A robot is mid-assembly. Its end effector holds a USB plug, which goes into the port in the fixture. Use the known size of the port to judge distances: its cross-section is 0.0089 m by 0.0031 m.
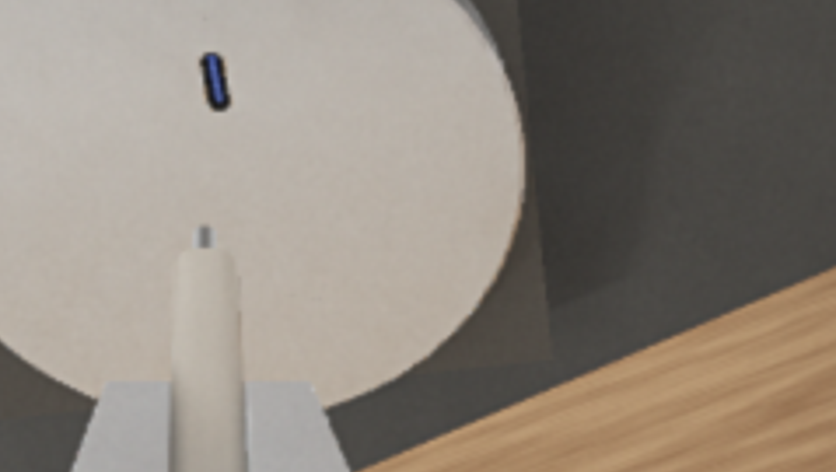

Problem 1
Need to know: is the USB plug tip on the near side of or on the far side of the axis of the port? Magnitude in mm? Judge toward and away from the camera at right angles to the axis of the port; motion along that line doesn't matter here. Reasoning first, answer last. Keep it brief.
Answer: Tip at (204, 256), port at (215, 82)
Gap along the axis ≈ 35.6 mm
Pushed straight in, it lands at (213, 82)
Its miss has a component of 0.4 px to the far side
Scale that way ≈ 6.86 px/mm
Offset = 0.4 / 6.86 = 0.1 mm
Answer: far side, 0.1 mm

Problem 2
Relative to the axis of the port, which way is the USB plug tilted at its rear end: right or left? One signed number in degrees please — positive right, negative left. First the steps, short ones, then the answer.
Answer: Tip at (204, 256)
20 mm back along its center line: (207, 398)
If it were straight, that would be at (197, 394)
The difference has a component of 9.4 px right
At about 11.06 px/mm, that's 9.4 / 11.06 = 0.8 mm
Its rear end leans asin(0.8 / 20) = 2° that way, so its tip points left
Answer: 2

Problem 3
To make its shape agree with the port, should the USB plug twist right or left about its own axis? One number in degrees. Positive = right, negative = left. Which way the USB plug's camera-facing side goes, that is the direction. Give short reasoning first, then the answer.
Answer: Across its tip, its midline runs from (192, 256) to (216, 256)
Matched to the port, that would run from (192, 258) to (216, 255)
So it's rolled about 10° right
Answer: -10

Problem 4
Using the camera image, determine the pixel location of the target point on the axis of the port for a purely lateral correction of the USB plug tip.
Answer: (207, 256)
